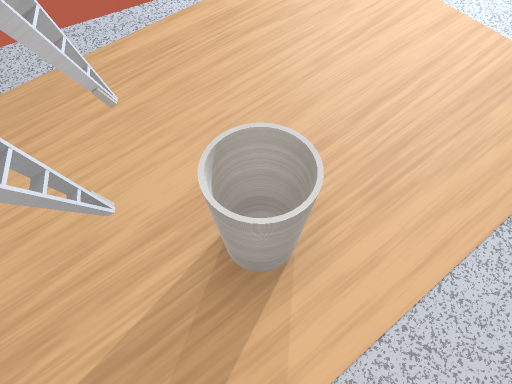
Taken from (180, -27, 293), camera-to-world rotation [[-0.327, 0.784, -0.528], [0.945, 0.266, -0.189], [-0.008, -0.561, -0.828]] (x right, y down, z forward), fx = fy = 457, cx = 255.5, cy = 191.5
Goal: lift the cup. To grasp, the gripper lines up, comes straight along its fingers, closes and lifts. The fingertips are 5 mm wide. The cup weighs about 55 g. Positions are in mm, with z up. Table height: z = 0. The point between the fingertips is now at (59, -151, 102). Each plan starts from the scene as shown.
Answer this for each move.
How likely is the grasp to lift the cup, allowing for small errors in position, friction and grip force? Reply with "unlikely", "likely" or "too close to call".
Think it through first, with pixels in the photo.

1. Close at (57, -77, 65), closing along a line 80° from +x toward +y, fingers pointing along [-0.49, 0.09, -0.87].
Open fingertips: (196, 198) and (299, 247)
Their height above the table: 65 mm
Way in: clear.
The fingers overlap it by 22 mm from their tips.
They meet a corner or a slope.
That's too steep for friction to hold.
Answer: unlikely

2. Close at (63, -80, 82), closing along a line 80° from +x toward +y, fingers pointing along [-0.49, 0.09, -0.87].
Open fingertips: (183, 190) and (292, 242)
Their height above the table: 82 mm
Way in: clear.
The fingers overlap it by 4 mm from their tips.
They meet a corner or a slope.
That's too steep for friction to hold.
Answer: unlikely
